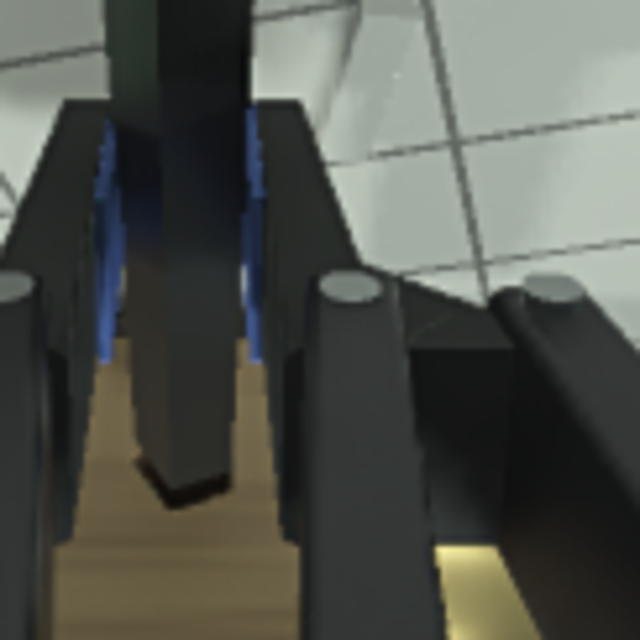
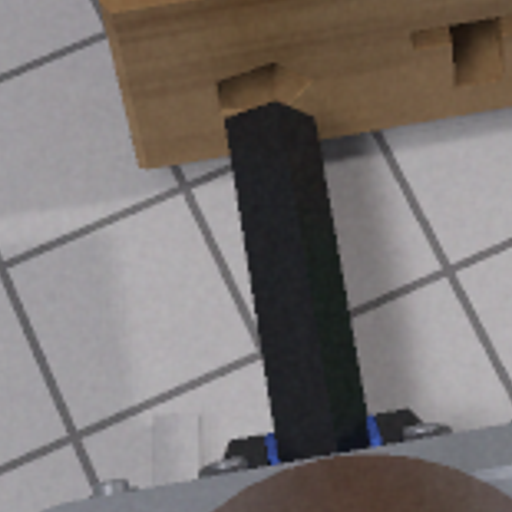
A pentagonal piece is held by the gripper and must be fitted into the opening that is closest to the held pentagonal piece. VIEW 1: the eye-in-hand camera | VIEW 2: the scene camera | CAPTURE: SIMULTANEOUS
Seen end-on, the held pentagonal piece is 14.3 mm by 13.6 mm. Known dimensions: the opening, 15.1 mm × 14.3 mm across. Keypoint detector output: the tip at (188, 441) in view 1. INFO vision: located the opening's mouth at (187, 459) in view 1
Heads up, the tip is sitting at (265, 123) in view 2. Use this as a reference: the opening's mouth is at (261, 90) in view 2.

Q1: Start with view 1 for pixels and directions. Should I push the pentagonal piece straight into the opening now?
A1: Yes. It's lined up and straight, so slide it straight in.
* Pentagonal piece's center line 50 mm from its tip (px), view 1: (186, 245)
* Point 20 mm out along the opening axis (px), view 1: (187, 394)
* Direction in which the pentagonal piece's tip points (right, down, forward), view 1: [0.00, 0.68, 0.74]
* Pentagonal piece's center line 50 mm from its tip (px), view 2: (317, 429)
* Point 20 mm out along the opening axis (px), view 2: (280, 206)
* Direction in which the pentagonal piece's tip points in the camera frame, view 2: [-0.17, -0.81, 0.56]
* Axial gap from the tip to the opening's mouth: 5.7 mm
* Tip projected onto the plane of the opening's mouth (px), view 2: (260, 90)
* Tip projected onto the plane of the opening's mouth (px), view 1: (188, 459)
